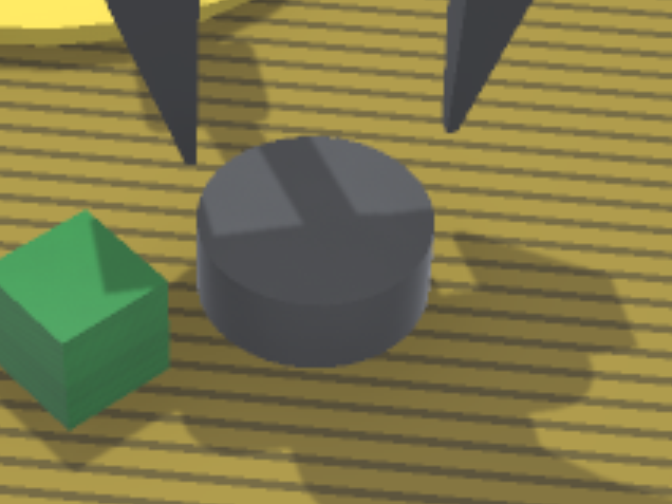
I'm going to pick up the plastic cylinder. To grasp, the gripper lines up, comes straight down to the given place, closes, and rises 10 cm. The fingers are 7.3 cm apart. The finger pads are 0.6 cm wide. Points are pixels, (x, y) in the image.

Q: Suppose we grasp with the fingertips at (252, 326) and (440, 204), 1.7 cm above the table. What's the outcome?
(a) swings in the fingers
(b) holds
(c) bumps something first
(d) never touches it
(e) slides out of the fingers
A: b
